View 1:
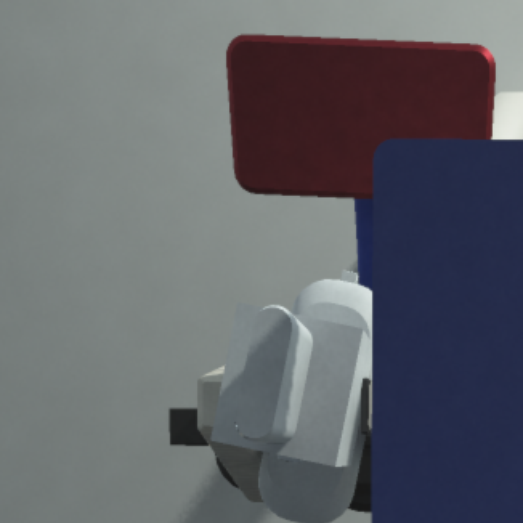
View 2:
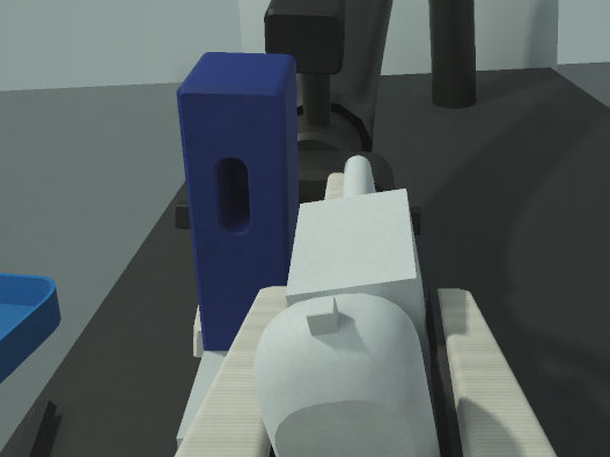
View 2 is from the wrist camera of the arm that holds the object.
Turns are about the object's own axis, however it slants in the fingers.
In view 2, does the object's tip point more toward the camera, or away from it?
away
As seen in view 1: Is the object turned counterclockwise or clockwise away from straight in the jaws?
clockwise
